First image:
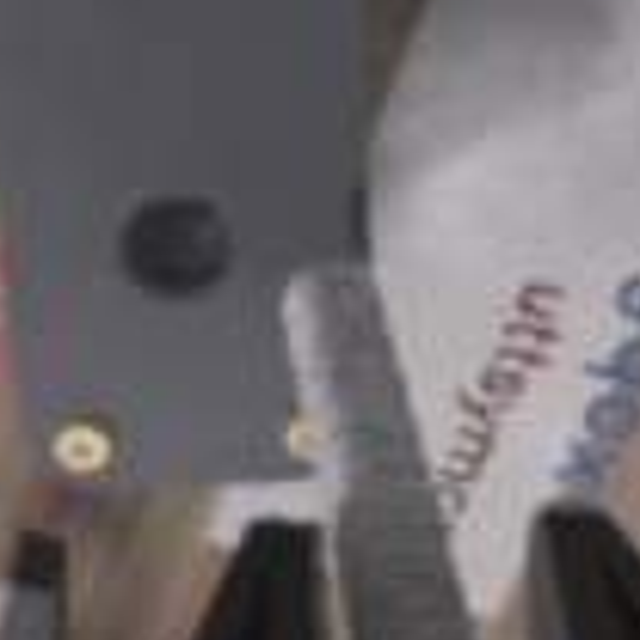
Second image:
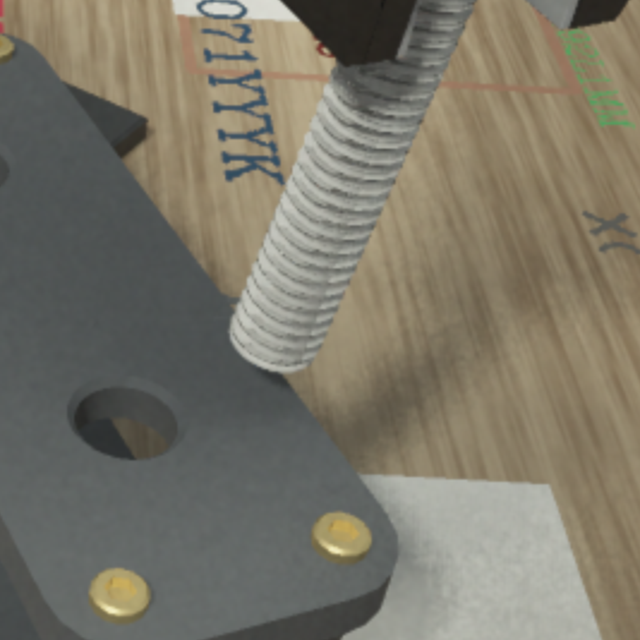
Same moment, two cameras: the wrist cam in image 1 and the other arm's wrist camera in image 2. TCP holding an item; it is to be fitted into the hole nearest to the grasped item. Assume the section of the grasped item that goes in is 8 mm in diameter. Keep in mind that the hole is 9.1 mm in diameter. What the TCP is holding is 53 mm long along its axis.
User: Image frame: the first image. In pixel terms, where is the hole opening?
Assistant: (179, 248)

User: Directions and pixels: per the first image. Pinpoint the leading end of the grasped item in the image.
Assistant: (330, 298)

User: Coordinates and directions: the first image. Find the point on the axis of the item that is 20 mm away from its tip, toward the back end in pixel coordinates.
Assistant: (368, 457)

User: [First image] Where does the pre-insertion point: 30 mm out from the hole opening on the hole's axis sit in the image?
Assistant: (164, 458)

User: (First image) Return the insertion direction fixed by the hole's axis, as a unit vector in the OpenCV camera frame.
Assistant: [-0.02, -0.41, 0.91]

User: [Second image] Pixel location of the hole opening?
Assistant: (127, 416)

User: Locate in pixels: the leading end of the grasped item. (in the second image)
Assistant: (271, 342)

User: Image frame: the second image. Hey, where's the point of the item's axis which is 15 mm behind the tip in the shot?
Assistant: (327, 211)

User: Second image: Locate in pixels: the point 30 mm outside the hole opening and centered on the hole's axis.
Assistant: (174, 135)

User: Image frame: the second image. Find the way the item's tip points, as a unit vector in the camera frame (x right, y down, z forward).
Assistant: [-0.15, 0.72, 0.67]

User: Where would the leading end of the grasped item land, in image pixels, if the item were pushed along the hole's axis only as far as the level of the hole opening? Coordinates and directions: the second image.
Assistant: (258, 398)

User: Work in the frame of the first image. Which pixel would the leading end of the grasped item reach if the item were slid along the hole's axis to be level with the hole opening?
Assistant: (327, 257)

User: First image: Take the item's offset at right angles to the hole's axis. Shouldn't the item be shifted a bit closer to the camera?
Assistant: Yes

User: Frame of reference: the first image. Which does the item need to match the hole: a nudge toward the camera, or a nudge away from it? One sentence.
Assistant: It needs a nudge toward the camera.

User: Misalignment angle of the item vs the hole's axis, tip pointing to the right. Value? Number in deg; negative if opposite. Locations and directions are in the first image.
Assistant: -6

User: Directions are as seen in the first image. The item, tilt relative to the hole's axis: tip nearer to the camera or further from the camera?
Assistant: Nearer

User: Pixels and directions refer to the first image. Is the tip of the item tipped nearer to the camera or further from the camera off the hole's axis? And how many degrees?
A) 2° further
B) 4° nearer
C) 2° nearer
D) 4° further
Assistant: B
